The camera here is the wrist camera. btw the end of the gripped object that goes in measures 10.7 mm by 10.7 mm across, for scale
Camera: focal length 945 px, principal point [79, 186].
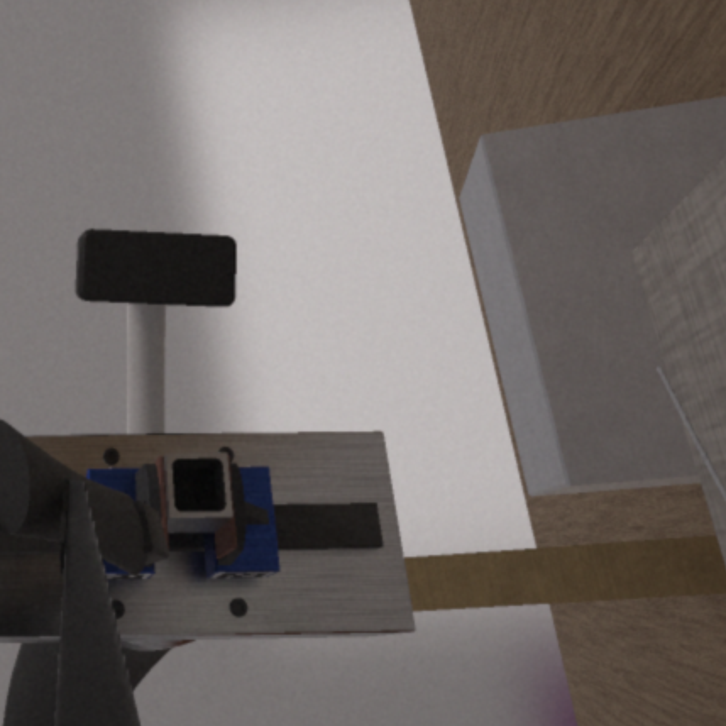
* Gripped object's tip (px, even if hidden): [142, 539]
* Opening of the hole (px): [198, 484]
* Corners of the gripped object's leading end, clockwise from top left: [116, 522], [158, 511], [169, 557], [126, 568]
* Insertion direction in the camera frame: [-0.02, 0.46, 0.89]
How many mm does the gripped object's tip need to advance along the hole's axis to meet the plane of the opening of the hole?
Unclear when looking along the axis: about 0 to 23 mm. A look from the side would help.
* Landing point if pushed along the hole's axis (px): [141, 540]
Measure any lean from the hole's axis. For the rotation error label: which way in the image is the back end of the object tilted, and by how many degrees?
Left, 19°
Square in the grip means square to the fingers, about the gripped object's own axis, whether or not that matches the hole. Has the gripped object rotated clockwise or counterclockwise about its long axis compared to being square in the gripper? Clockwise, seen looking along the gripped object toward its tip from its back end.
Counterclockwise
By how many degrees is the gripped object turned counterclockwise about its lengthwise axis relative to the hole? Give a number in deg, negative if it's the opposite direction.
+11
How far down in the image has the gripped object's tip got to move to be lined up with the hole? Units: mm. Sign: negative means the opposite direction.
-12
